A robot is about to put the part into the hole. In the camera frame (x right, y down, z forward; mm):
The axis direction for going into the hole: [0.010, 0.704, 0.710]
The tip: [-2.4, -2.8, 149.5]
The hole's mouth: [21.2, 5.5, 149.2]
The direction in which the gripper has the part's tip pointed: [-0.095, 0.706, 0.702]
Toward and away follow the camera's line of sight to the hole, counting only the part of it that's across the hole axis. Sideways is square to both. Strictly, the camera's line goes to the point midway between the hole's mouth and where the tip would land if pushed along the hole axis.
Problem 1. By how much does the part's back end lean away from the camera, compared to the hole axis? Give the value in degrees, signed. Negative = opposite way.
1
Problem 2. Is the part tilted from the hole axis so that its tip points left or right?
Left
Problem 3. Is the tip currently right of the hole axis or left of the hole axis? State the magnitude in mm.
Left, 23.9 mm
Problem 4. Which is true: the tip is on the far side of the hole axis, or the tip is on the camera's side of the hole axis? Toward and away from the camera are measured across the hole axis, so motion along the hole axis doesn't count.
Far side
